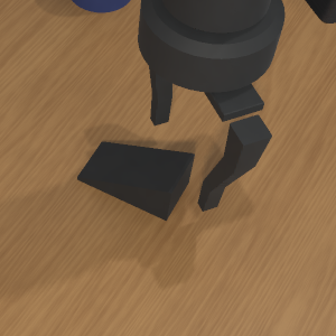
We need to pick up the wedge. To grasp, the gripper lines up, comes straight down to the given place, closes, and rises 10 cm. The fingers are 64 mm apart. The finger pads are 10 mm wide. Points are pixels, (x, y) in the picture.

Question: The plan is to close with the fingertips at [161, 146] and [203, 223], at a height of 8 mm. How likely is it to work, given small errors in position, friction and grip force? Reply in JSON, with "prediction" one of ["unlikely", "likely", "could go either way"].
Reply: {"prediction": "unlikely"}
